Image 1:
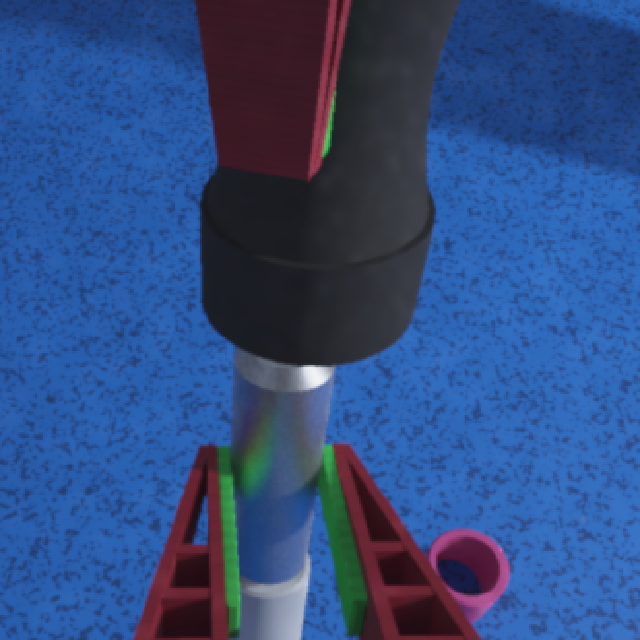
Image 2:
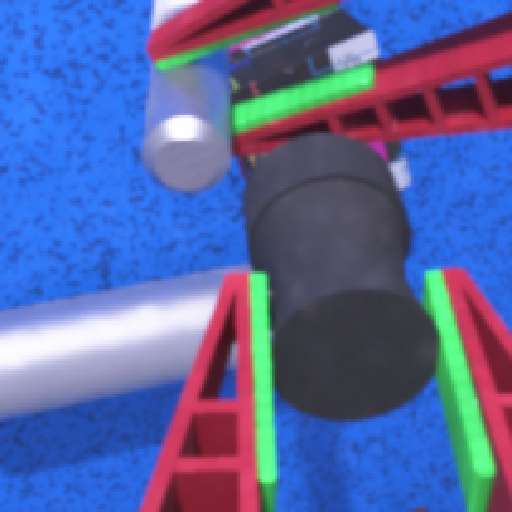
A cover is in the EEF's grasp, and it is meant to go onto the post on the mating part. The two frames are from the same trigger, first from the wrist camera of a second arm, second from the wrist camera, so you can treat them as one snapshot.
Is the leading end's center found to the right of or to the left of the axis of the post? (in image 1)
right
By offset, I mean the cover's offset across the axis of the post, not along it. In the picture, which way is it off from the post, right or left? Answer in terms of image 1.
right
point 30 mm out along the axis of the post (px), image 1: (306, 108)
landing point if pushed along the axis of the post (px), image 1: (290, 450)
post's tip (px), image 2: (185, 164)
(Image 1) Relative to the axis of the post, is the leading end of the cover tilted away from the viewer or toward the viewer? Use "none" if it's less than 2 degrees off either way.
away
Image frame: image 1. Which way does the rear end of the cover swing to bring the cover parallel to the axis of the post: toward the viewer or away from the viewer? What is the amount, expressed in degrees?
3 degrees away
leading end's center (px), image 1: (306, 299)
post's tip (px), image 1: (285, 346)
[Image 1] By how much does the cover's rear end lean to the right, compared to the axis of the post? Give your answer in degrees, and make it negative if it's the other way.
0
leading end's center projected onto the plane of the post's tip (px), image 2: (309, 123)
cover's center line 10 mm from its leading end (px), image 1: (316, 202)
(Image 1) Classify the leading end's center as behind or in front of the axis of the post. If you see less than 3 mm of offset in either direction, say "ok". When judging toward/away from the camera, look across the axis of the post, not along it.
in front
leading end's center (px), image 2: (319, 199)
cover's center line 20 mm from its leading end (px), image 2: (340, 295)
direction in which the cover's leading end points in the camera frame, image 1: [0.02, 0.68, 0.73]
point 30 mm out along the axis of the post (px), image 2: (179, 291)
